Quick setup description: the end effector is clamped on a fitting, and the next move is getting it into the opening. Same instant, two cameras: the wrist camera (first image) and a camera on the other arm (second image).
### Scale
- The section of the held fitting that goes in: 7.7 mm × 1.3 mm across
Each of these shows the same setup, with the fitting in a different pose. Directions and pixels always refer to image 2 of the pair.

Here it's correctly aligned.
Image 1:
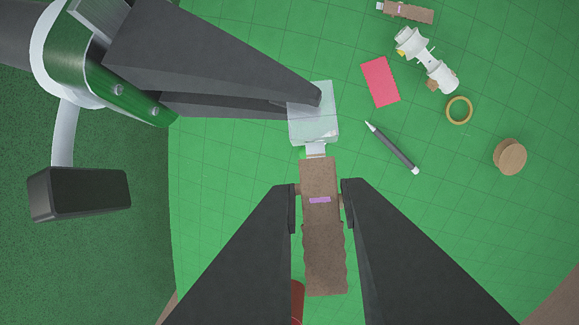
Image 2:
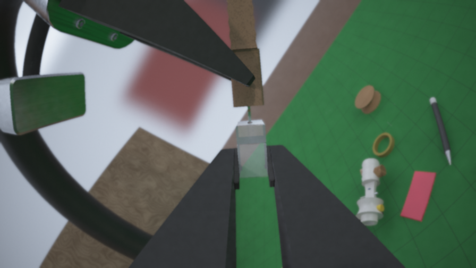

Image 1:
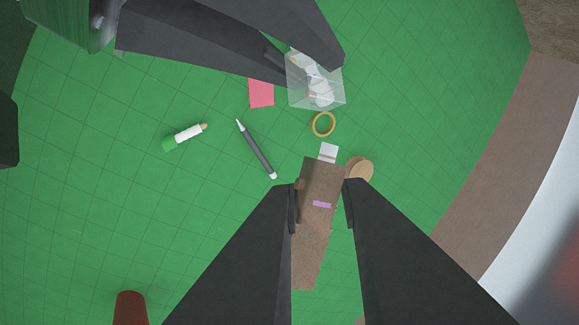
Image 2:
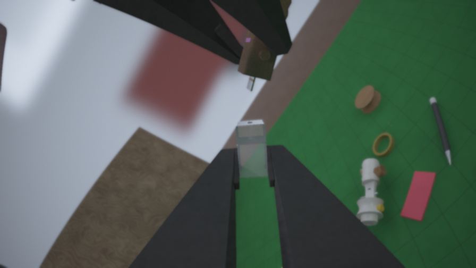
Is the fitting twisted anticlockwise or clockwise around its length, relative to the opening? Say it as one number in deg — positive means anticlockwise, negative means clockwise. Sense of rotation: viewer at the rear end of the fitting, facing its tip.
+16
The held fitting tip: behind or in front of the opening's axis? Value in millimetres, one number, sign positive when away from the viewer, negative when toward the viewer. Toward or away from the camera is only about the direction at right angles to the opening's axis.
+5.1
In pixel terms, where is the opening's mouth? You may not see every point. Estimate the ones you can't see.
[250, 122]
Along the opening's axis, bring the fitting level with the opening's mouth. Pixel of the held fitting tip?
[252, 121]
